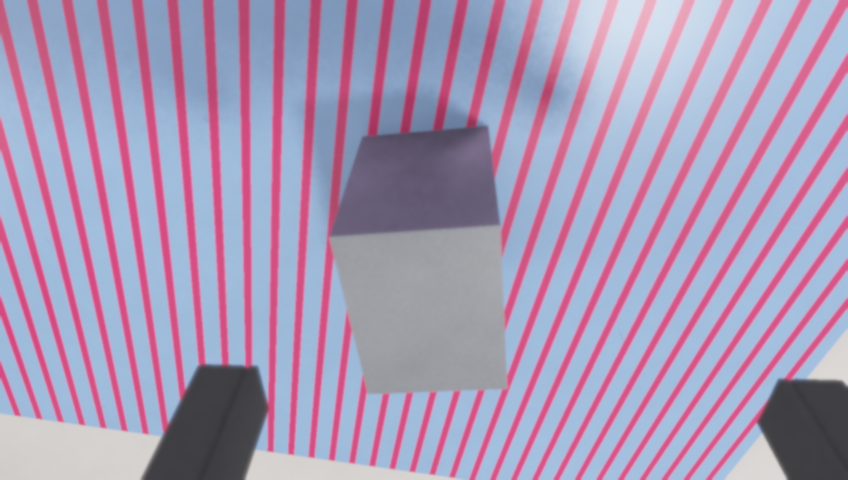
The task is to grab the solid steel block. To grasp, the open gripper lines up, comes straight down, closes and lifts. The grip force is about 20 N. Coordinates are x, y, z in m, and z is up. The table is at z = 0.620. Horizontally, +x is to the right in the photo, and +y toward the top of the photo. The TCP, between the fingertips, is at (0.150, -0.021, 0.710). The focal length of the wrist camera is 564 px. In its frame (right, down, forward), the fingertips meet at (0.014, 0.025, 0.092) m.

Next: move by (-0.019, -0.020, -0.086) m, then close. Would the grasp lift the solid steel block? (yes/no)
yes

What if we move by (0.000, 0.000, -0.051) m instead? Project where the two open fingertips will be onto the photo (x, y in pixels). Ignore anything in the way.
(323, 222) and (667, 227)

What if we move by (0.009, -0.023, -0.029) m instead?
(355, 357) and (713, 366)

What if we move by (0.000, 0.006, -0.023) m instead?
(293, 273) and (720, 280)
